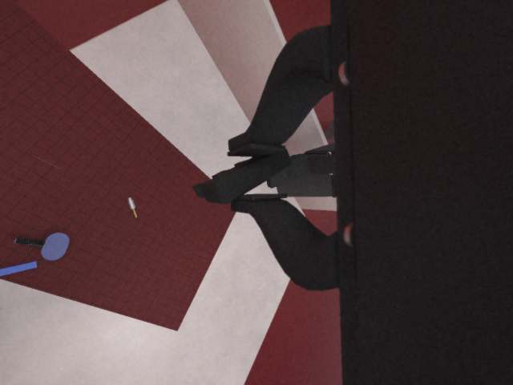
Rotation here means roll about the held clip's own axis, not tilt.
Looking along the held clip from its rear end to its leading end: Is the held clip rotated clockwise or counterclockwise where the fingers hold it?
Counterclockwise

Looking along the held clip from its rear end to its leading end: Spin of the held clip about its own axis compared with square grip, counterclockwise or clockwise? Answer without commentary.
Counterclockwise

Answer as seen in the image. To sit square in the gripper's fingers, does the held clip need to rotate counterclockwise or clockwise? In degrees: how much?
Clockwise, 26°
